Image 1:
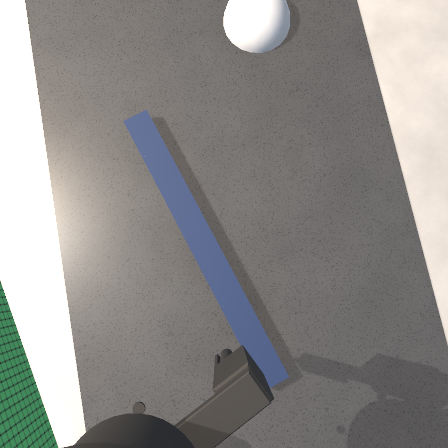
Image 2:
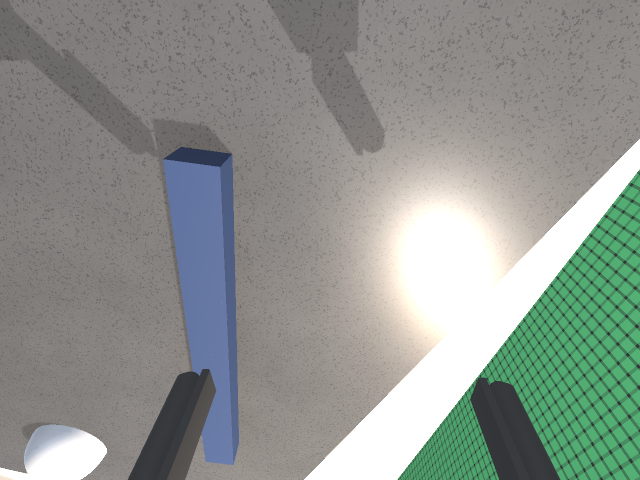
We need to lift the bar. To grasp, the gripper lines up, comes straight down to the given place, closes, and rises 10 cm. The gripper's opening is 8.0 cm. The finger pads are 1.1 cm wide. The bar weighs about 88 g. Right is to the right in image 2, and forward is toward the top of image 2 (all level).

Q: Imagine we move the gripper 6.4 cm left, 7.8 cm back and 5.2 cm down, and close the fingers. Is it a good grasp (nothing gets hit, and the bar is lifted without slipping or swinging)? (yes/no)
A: no

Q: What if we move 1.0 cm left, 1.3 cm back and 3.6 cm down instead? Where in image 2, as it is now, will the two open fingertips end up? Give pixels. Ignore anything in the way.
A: (224, 322) and (412, 326)

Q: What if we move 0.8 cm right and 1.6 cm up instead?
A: (222, 434) and (526, 446)

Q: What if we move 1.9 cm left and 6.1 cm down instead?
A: (216, 262) and (384, 264)

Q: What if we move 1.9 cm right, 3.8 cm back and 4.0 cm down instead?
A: (293, 354) and (463, 359)

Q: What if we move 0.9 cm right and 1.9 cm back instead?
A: (249, 414) and (487, 423)

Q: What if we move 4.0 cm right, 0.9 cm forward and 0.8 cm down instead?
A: (341, 345) and (607, 352)

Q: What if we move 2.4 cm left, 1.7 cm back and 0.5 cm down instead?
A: (161, 394) and (386, 402)

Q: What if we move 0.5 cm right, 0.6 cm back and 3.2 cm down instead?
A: (254, 318) and (454, 322)
